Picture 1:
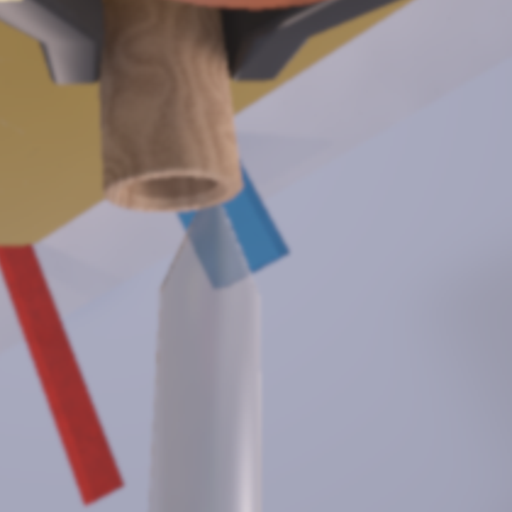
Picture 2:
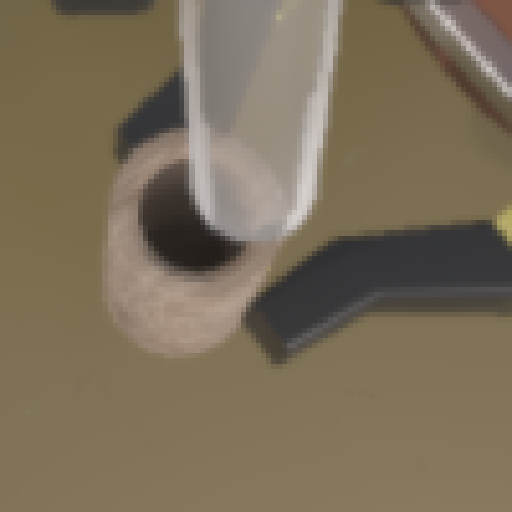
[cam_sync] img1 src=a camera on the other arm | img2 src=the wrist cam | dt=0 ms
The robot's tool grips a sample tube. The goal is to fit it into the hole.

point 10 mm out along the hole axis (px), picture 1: (177, 253)
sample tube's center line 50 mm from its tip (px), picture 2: (258, 57)
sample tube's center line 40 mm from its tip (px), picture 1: (204, 495)
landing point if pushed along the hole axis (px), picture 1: (209, 184)

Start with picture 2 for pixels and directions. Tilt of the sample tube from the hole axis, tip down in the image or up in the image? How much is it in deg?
down, 5°

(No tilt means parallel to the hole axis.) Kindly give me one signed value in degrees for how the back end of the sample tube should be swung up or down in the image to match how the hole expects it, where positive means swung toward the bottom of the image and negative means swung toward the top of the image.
+5°

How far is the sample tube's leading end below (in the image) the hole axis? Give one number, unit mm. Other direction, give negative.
1.8

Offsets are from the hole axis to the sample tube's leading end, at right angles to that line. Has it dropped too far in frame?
Yes
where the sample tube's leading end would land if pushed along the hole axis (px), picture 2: (249, 225)
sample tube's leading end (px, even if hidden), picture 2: (252, 218)
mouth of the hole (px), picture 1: (172, 193)
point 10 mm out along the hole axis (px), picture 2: (203, 192)
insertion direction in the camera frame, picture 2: [0.01, 0.39, 0.92]
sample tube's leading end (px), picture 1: (211, 206)
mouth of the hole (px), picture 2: (197, 211)

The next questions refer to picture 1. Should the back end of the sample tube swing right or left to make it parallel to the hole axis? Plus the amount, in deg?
right, 7°
